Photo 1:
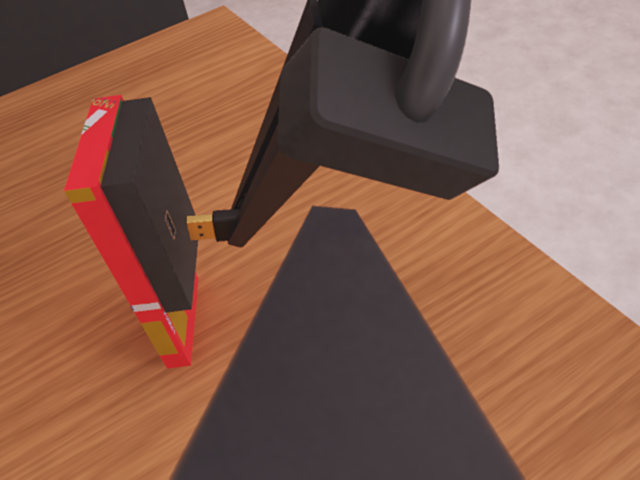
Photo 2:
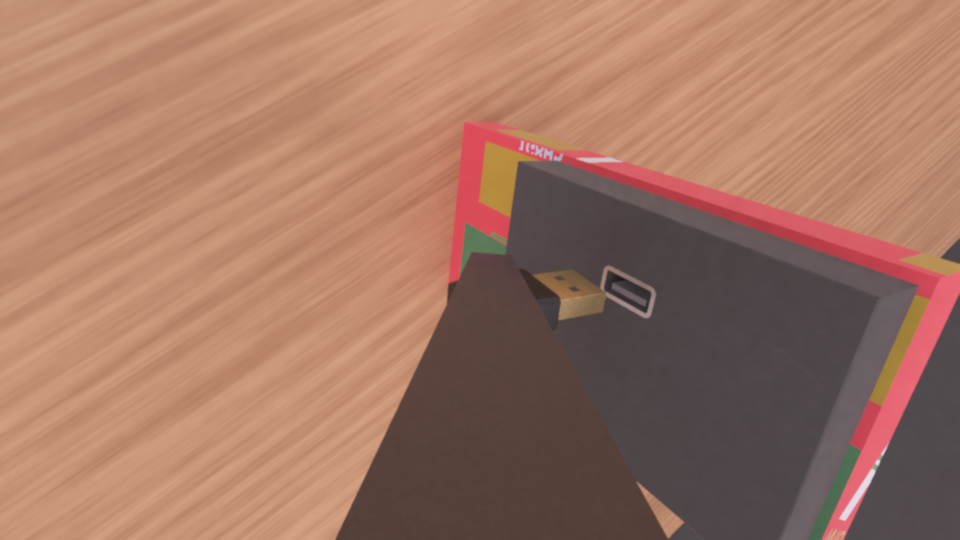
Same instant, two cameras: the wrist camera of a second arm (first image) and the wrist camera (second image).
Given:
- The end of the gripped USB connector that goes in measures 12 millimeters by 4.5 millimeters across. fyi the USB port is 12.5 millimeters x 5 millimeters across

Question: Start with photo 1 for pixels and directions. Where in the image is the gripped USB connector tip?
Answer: (188, 228)
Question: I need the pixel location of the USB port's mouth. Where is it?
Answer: (170, 224)
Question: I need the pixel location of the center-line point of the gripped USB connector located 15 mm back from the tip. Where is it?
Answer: (220, 225)
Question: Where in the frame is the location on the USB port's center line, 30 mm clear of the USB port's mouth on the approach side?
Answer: (234, 216)
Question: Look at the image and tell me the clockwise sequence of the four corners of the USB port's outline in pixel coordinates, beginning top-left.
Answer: (167, 211), (174, 230), (173, 237), (165, 219)
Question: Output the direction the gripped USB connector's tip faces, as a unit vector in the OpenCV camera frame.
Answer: [-0.99, 0.08, -0.06]
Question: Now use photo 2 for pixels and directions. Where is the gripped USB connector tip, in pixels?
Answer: (587, 289)
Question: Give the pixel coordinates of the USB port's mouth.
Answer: (626, 291)
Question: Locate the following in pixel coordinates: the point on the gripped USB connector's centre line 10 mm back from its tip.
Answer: (547, 296)
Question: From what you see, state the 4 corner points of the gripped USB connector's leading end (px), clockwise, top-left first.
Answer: (572, 268), (607, 292), (603, 312), (569, 287)
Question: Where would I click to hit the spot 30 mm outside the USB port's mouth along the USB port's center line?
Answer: (513, 314)
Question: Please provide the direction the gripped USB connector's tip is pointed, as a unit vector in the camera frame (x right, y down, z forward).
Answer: [0.89, -0.12, 0.45]
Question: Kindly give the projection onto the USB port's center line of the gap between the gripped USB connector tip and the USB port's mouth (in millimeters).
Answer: 7.4
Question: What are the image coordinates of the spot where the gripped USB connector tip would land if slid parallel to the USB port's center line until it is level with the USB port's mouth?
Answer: (611, 285)
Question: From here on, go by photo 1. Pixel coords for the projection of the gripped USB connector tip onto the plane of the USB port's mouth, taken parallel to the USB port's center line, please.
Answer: (173, 230)
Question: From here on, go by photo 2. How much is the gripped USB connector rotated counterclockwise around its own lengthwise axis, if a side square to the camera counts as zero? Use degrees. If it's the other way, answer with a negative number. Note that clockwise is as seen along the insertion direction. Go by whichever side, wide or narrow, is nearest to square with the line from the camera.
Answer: -31.5
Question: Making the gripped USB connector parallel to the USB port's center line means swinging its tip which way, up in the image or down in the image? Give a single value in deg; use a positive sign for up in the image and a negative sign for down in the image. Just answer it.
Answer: 1.4
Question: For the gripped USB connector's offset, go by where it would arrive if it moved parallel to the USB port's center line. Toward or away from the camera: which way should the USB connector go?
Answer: Toward the camera
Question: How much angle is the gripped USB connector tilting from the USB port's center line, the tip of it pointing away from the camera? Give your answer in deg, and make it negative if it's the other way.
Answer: -6.6
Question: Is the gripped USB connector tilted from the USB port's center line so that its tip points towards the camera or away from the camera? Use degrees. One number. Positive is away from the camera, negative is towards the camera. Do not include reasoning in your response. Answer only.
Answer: -6.6
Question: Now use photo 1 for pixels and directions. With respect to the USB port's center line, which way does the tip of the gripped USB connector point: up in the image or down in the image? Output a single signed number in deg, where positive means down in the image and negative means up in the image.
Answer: -2.9
